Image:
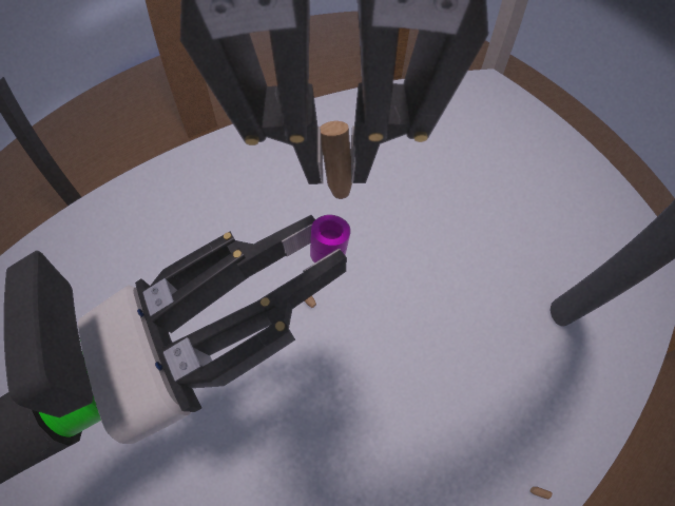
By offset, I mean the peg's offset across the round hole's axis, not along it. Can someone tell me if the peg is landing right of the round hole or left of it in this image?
It's landing right of it.
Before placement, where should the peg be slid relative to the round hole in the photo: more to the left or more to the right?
It should be slid more to the left.
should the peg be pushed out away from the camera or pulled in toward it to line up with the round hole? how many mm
pulled in toward the camera, 7.2 mm
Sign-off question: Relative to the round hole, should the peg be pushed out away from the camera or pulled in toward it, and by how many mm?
In toward the camera, 7.2 mm
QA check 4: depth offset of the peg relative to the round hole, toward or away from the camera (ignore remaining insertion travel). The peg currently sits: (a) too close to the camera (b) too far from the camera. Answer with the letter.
b
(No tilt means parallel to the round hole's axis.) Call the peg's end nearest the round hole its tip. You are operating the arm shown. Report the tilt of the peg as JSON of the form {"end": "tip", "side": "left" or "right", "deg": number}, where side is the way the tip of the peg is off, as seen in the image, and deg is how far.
{"end": "tip", "side": "right", "deg": 11.5}
